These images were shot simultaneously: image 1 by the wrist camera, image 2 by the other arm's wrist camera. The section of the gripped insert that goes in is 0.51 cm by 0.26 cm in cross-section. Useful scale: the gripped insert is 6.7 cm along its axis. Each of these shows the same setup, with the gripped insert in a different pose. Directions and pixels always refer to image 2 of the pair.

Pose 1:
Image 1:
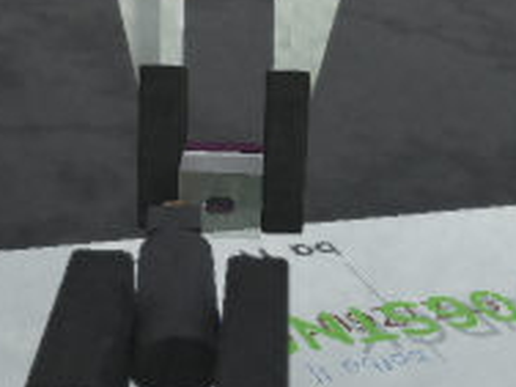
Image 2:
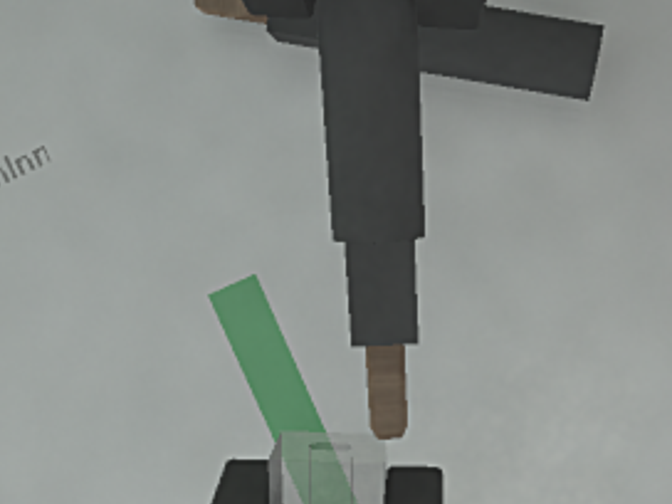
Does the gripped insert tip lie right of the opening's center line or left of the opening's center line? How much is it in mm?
Right, 7.9 mm
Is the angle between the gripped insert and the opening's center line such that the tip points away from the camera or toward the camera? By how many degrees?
0°
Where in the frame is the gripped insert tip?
(389, 437)

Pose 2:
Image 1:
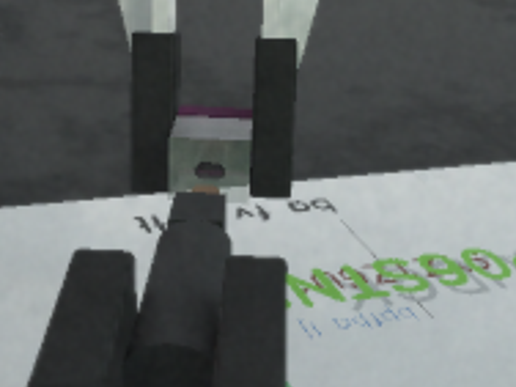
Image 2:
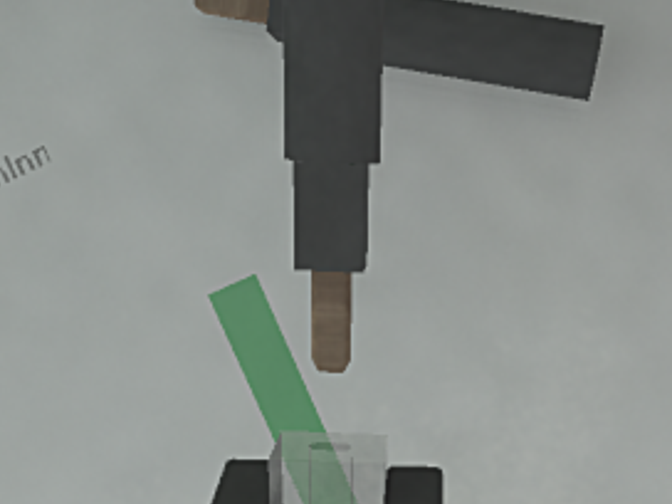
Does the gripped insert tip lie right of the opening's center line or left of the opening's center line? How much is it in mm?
0.0 mm
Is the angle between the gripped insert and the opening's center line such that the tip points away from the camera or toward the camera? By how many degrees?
0°
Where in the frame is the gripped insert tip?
(331, 370)

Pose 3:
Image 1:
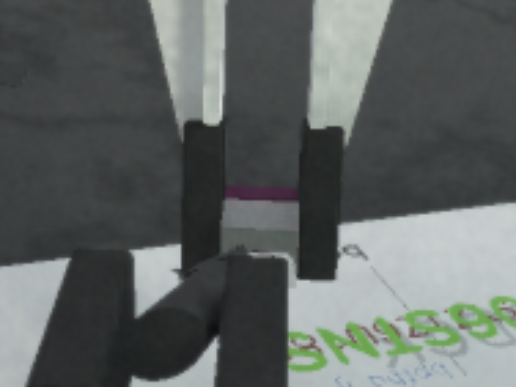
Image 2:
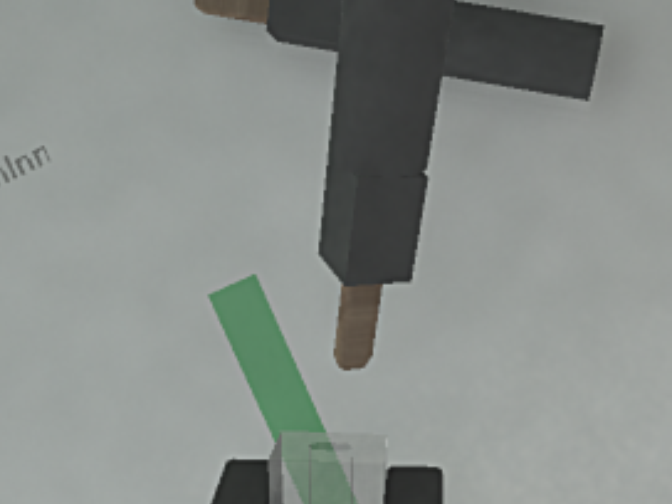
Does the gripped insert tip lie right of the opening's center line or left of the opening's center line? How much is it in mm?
Right, 2.6 mm
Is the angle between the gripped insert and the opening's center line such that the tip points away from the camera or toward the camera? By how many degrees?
Away, 17°
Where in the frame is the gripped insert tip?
(351, 365)
